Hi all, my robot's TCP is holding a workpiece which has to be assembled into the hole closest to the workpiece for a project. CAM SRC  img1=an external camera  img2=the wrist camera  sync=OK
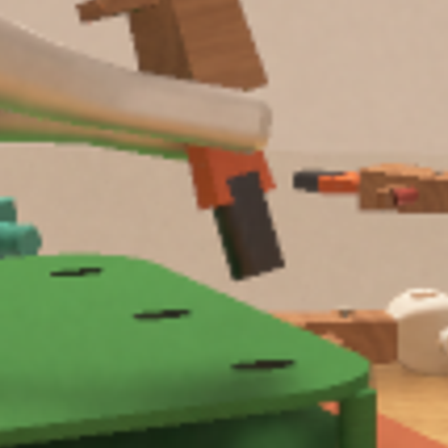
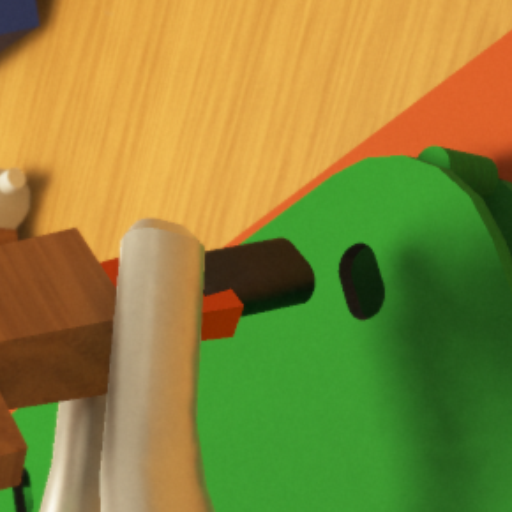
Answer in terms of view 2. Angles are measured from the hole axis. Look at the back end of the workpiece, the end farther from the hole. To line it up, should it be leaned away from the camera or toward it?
Toward it
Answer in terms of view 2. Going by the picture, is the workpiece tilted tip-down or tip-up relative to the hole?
tip-up
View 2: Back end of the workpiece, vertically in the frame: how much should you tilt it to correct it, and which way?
15°, up
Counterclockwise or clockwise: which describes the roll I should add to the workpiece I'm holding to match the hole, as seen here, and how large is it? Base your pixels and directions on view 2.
Clockwise, 23°.
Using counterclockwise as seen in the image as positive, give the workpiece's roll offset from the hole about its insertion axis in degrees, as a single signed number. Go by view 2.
23
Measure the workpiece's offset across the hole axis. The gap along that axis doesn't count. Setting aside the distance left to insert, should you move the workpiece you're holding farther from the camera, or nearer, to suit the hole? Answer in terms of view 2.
Farther
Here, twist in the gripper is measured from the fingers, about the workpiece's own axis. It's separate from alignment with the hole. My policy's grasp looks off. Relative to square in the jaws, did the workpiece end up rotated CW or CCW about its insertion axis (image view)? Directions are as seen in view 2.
CCW
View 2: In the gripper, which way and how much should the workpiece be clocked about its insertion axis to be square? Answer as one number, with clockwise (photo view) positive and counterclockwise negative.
24°
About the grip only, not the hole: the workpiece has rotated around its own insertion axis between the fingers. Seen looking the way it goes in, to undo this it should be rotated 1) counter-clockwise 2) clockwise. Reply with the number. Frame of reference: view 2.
2
